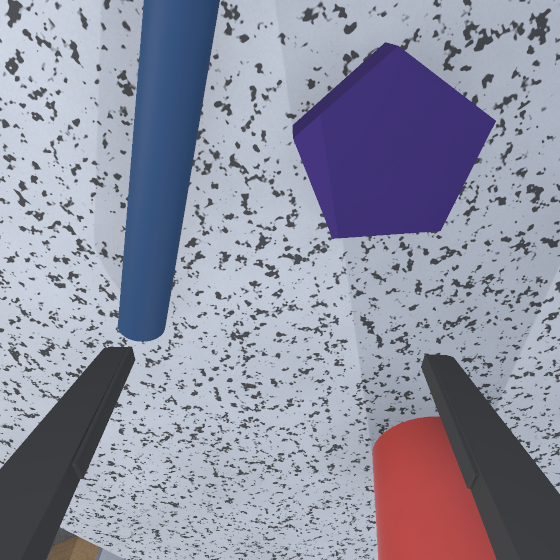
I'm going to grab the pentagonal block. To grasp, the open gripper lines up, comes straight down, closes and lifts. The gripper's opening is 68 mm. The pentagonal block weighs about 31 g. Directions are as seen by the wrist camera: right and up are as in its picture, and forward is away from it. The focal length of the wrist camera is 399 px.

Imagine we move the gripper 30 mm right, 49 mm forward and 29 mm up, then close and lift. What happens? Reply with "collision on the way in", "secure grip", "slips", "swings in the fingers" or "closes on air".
closes on air

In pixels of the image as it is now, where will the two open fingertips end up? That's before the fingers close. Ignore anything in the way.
[268, 247] and [457, 252]

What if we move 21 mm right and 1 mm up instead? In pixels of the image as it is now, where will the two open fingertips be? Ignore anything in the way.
[224, 350] and [512, 357]

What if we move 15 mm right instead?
[199, 352] and [488, 359]

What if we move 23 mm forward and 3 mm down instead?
[162, 347] and [394, 352]

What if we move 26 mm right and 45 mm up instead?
[244, 160] and [532, 167]
